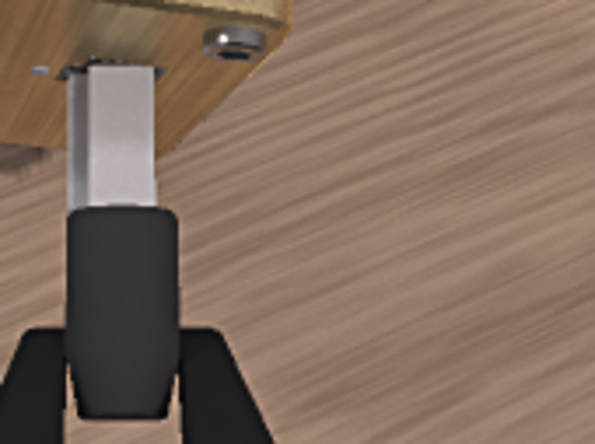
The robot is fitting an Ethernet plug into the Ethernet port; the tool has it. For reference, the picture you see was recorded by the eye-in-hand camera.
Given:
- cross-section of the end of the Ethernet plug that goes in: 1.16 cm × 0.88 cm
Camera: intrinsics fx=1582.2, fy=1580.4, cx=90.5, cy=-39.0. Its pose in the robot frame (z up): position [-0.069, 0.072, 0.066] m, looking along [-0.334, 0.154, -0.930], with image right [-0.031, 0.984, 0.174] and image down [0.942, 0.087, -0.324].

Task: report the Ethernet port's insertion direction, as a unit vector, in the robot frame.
[-1.00, 0.06, 0.00]

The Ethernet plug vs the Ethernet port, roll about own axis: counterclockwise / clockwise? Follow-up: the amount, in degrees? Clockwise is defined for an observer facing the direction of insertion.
10° counterclockwise

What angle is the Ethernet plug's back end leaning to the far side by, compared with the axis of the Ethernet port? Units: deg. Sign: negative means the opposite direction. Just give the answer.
1

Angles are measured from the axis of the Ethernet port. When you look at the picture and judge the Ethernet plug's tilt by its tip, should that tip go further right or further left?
The tip should go further right.

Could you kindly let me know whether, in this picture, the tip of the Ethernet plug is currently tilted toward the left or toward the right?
The tip is tilted toward the left.

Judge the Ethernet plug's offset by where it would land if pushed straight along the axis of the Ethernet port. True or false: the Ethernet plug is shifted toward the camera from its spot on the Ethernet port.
True

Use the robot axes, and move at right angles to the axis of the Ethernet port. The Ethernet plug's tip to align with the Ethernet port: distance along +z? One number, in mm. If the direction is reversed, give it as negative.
-2.2

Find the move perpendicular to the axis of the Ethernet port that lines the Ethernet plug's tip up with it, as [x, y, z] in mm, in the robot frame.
[0.0, 0.0, -2.2]

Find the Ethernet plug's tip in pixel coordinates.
(120, 79)

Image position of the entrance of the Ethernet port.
(117, 79)

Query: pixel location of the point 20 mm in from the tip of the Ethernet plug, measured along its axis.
(121, 266)

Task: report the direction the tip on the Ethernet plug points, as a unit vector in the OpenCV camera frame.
[0.00, -0.95, 0.33]

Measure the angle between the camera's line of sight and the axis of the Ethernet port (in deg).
74

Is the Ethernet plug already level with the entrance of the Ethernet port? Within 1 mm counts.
Yes

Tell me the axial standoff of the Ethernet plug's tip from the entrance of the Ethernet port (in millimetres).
0.5

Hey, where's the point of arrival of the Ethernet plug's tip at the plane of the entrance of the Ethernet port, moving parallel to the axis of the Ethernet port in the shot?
(121, 74)

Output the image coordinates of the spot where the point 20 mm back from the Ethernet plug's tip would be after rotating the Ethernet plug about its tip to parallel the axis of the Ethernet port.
(105, 265)
